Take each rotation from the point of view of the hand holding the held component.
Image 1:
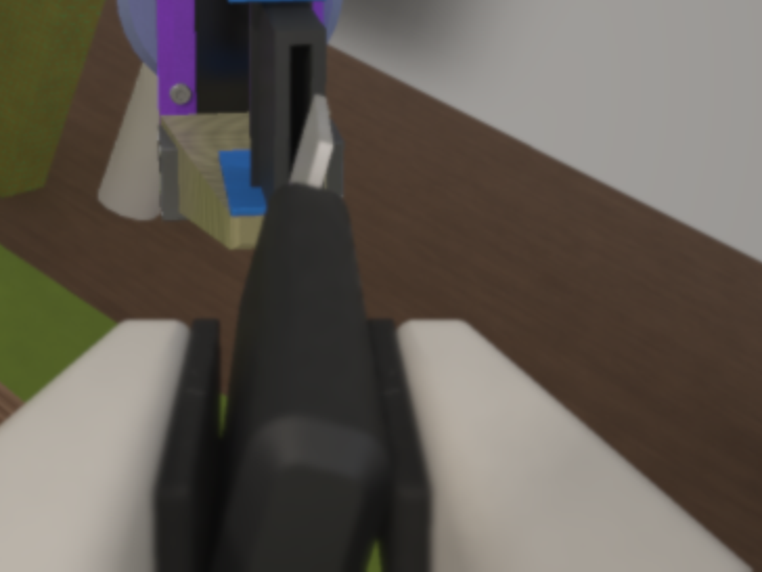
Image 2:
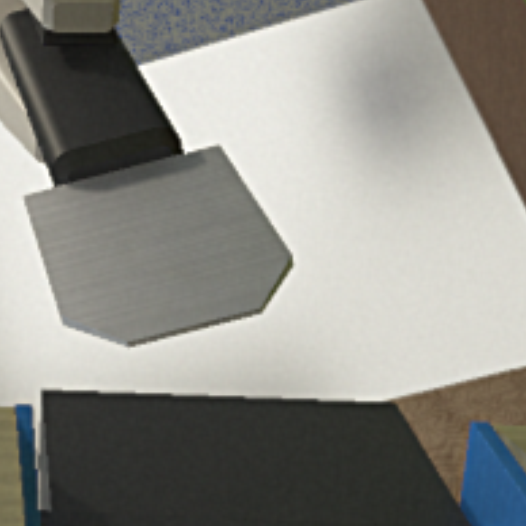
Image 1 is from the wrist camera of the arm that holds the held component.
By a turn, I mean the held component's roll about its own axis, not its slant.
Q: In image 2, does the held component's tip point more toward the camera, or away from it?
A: toward
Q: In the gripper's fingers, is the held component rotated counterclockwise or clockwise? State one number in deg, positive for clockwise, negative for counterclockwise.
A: 15
